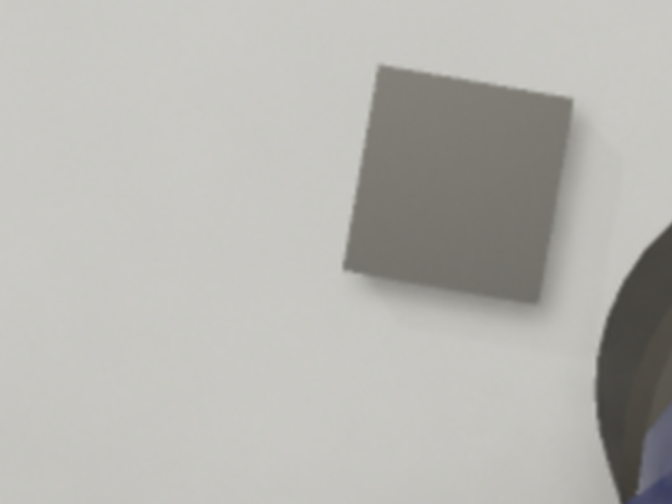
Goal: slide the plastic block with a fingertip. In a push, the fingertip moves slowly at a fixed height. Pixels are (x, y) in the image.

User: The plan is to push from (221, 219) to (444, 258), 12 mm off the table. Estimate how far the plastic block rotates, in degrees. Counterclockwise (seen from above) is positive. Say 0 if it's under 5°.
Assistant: 30

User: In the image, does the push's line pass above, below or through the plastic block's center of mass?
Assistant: Below it
